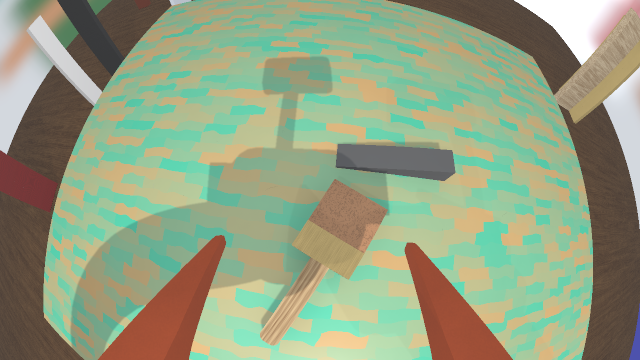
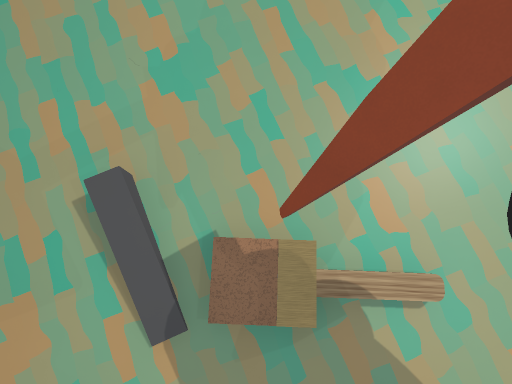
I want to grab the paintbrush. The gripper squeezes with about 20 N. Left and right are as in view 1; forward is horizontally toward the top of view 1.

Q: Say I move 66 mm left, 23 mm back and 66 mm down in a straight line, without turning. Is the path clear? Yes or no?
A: Yes
